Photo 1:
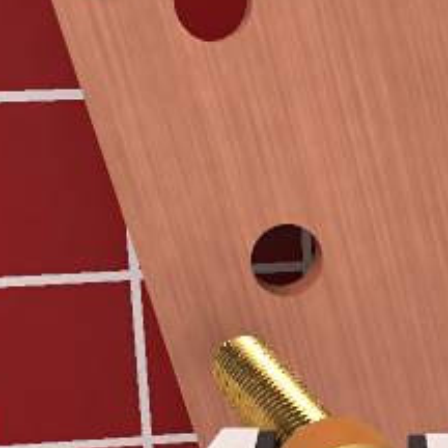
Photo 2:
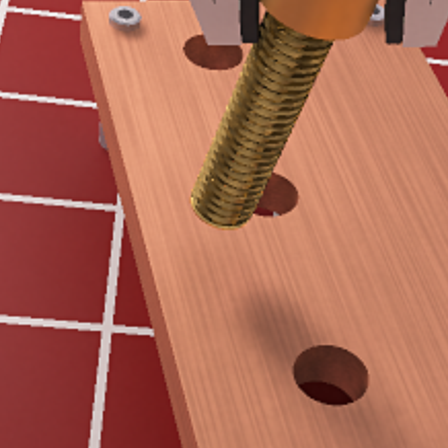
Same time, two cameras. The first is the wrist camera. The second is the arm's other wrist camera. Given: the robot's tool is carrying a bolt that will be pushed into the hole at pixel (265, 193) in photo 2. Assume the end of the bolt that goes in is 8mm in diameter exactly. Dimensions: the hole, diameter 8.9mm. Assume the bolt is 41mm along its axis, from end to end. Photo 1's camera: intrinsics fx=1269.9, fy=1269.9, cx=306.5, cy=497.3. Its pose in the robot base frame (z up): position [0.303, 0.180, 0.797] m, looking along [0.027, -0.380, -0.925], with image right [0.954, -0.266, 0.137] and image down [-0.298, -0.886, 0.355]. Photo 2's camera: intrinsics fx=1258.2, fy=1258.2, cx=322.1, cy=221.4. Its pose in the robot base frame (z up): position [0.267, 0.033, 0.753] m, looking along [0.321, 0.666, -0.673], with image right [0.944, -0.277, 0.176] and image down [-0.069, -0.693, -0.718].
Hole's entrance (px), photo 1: (286, 260)
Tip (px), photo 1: (243, 365)
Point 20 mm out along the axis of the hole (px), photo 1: (309, 294)
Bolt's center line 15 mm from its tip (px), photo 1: (278, 410)
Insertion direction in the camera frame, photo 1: [-0.14, -0.36, 0.92]
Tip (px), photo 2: (220, 206)
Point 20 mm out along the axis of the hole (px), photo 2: (289, 71)
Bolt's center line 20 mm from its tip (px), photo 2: (272, 88)
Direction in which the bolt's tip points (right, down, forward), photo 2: [-0.34, 0.63, 0.70]
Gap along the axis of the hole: 7 mm
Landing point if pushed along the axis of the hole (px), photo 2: (213, 247)
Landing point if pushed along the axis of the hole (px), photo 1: (238, 351)

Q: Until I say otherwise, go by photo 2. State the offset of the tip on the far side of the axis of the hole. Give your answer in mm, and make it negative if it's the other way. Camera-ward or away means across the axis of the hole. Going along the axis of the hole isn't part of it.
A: -12

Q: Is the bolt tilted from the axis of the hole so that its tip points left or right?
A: Left

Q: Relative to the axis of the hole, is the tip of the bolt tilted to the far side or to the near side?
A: Far side

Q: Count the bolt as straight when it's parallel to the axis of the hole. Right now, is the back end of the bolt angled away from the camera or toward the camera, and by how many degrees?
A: Toward the camera, 4 degrees

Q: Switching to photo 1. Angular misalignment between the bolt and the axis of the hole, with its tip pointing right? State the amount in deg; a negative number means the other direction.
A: -10
